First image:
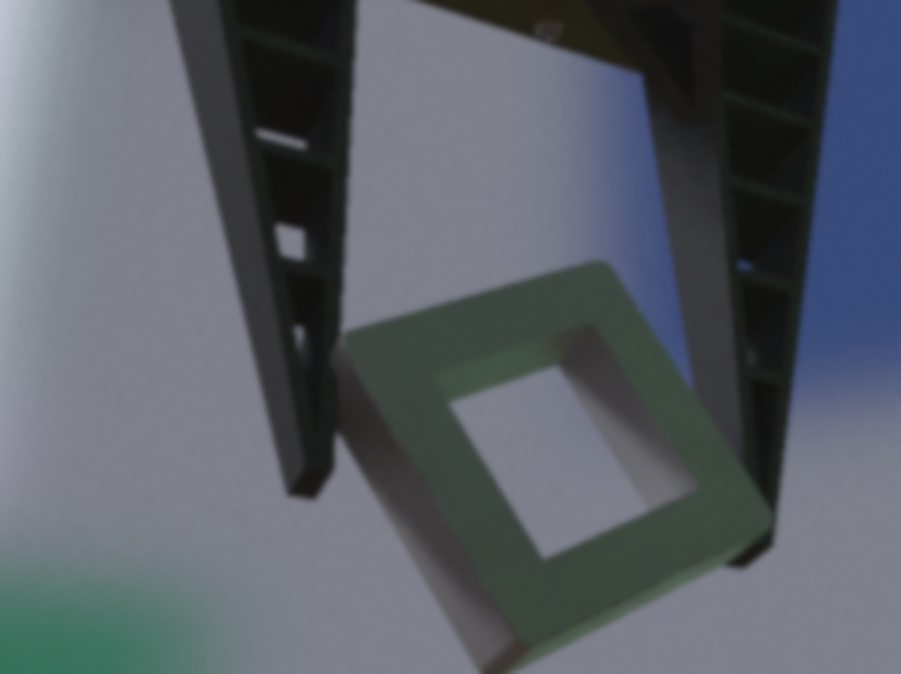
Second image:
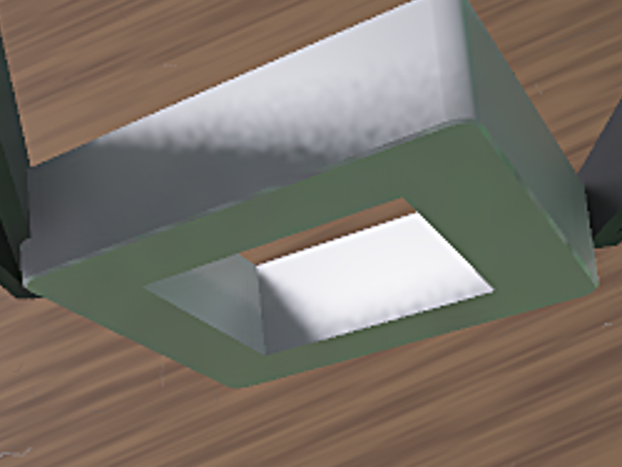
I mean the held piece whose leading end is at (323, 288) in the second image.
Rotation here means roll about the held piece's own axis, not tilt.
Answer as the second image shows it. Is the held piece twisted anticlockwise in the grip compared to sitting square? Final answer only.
yes
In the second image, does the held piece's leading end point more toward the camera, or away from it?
toward
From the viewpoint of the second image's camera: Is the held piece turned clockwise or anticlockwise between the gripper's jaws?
anticlockwise
